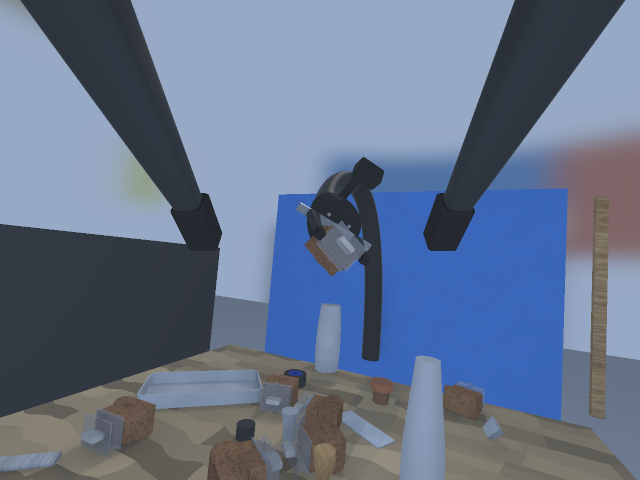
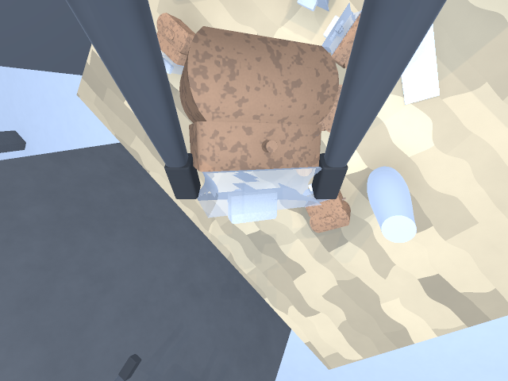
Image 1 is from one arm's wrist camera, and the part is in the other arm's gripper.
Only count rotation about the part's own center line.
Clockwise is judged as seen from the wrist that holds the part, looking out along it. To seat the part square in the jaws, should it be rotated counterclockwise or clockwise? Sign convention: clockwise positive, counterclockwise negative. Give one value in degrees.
21
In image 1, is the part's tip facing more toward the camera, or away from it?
toward
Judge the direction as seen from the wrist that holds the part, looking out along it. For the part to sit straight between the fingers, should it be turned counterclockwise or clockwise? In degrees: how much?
clockwise, 21°
